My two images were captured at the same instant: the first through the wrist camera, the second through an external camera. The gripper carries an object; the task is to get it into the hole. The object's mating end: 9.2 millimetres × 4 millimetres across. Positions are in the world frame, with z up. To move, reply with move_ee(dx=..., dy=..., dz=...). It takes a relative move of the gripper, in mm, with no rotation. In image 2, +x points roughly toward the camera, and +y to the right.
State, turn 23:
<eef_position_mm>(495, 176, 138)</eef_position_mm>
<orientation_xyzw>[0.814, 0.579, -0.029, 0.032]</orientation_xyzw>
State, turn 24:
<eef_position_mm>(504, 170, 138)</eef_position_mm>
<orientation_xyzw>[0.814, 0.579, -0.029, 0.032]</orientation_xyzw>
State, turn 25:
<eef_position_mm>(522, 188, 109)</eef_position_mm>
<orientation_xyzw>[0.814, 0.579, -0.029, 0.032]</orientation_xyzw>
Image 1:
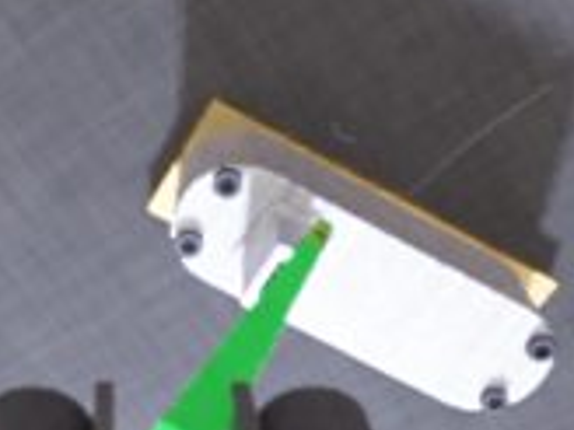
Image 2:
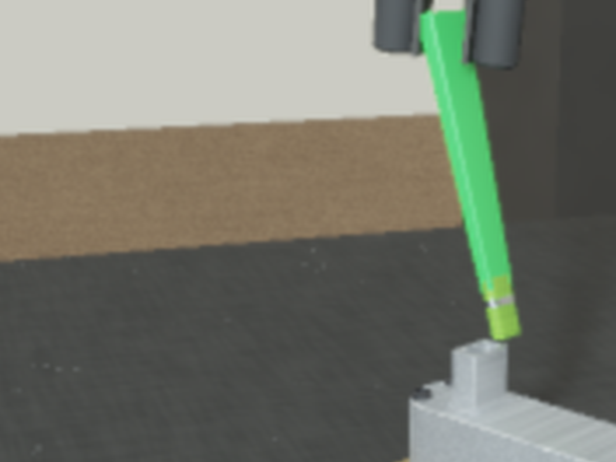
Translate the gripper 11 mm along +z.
move_ee(dx=0, dy=0, dz=11)
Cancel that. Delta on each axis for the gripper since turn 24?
(18, 18, -29)
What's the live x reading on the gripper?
522 mm
